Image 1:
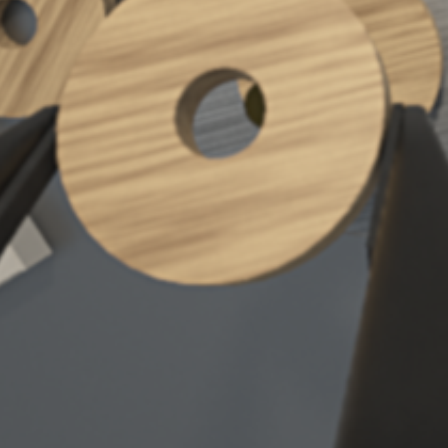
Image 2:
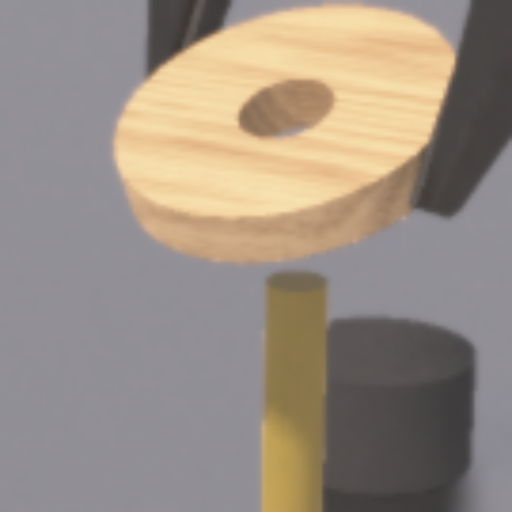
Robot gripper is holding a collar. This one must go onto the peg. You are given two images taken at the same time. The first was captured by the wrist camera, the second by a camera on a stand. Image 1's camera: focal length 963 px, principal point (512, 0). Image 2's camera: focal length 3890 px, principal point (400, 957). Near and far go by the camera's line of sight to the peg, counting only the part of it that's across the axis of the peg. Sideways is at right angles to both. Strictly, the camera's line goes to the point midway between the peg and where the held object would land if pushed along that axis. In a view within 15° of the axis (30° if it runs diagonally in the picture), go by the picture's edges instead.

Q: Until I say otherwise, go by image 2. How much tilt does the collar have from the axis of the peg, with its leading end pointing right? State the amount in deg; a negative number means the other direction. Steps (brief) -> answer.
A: Leading end at (299, 155)
10 mm back along its center line: (278, 79)
If it were straight, that would be at (301, 66)
The difference has a component of 22.9 px left
At about 9.22 px/mm, that's 22.9 / 9.22 = 2.5 mm
Its tail end leans asin(2.5 / 10) = 14° that way, so its leading end points right
Answer: 14
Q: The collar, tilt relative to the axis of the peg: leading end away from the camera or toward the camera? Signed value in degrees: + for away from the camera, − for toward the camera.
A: 17
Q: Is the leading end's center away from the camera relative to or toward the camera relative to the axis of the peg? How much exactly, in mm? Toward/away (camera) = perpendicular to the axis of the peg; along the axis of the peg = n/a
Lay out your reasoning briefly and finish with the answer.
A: Image 2: leading end at (299, 155), peg at (296, 281)
Image 1: leading end at (237, 123), peg at (268, 104)
Let g be the gap along the axis, d the offset away from image 2's camera, and s the offset to the right in image 2
s ≈ 0.0 mm
In image 2 it looks 13.6 mm out along the axis: 0.94 g + 0.34 d = 13.6
In image 1 it looks 0.0 mm across the axis (down is positive): 0.96 d + 0.27 s = 0.0
Solving: g = 14.5 mm, d = 0.0 mm
Answer: 0.0 mm
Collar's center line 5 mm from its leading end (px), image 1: (223, 114)
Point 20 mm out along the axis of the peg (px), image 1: (222, 132)
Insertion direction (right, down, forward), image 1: [0.02, -0.05, 1.00]
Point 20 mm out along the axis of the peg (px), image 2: (301, 106)
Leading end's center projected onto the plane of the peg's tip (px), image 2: (296, 281)
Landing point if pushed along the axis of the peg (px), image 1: (268, 104)
